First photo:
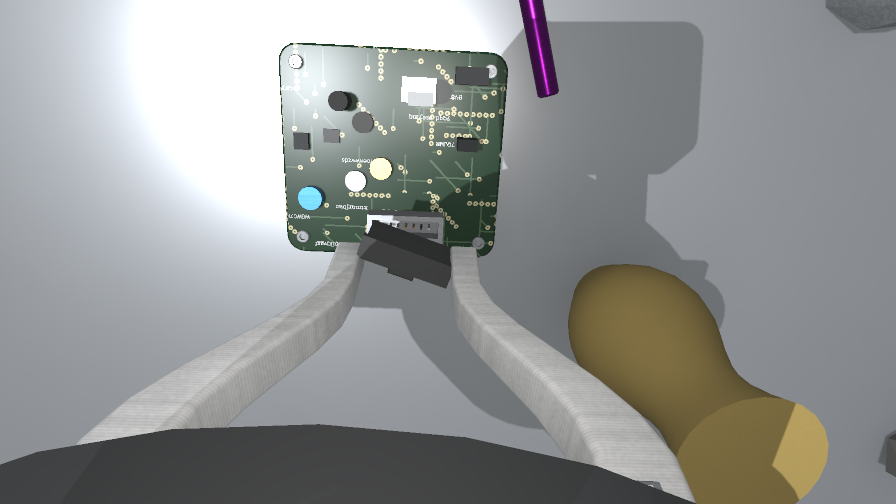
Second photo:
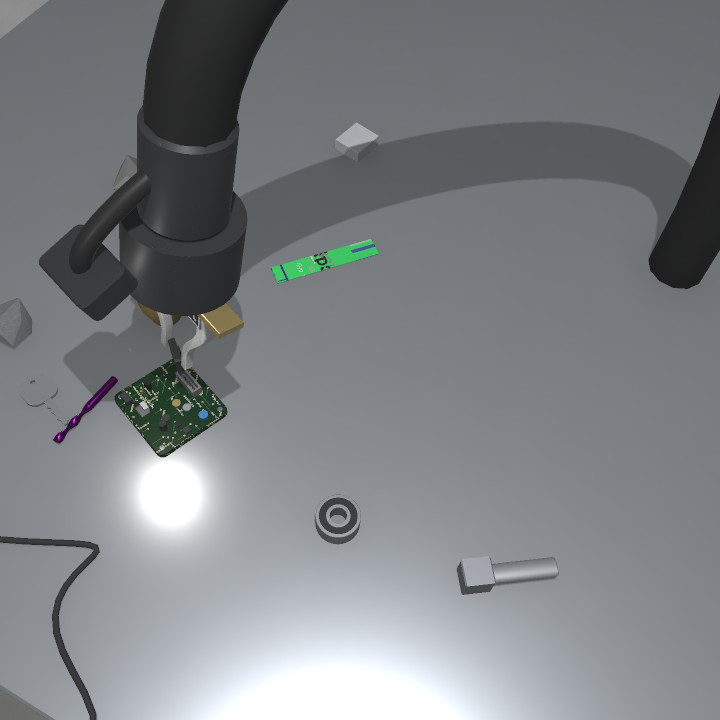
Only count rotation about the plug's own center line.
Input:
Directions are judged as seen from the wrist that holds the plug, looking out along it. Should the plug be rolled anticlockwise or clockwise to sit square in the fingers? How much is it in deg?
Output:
19 degrees anticlockwise
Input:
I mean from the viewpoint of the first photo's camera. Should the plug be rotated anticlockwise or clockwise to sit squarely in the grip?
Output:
Anticlockwise
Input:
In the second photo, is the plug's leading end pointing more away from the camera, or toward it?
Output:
Away
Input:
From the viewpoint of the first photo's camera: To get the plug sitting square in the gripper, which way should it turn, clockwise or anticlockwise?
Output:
Anticlockwise
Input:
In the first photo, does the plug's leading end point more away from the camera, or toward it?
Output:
Away
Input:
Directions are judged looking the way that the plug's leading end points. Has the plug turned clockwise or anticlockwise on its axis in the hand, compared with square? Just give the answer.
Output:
Clockwise
